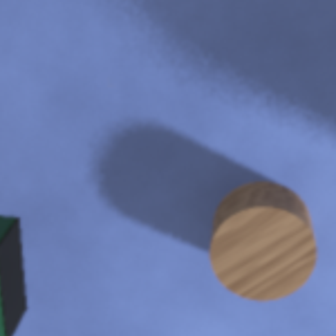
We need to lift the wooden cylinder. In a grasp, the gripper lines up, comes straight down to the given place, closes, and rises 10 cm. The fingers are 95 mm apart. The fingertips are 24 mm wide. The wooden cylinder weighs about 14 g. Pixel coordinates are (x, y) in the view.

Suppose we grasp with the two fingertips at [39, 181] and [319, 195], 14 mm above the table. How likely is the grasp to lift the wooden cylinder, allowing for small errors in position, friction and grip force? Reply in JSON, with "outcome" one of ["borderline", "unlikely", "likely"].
{"outcome": "borderline"}
